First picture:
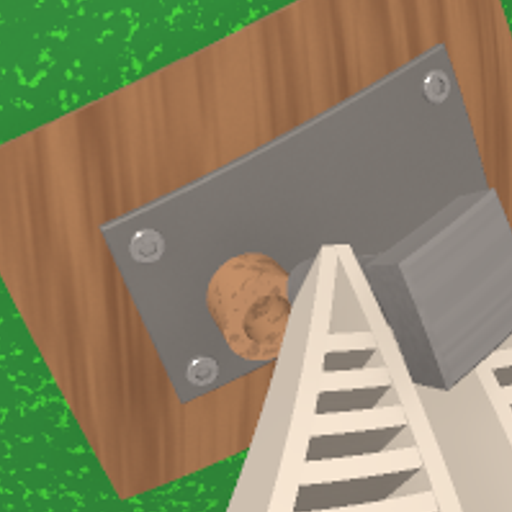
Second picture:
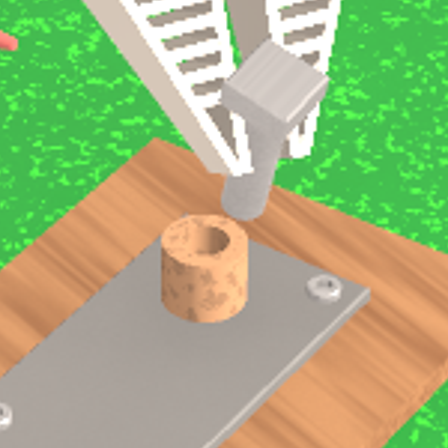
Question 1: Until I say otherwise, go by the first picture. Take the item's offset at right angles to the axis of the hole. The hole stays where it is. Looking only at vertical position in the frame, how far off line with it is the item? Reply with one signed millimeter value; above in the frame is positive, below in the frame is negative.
+10 mm
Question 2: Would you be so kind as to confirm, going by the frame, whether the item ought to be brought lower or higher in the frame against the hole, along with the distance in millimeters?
Lower, 10 mm
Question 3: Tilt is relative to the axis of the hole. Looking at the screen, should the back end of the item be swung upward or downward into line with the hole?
downward
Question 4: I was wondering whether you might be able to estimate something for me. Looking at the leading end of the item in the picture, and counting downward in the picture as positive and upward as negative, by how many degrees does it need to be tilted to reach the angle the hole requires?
-19°
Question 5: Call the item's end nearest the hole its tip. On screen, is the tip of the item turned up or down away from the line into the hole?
down
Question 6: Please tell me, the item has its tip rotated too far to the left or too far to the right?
Too far to the left.
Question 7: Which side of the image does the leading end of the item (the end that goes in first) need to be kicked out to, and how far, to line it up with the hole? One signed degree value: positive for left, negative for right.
-2°
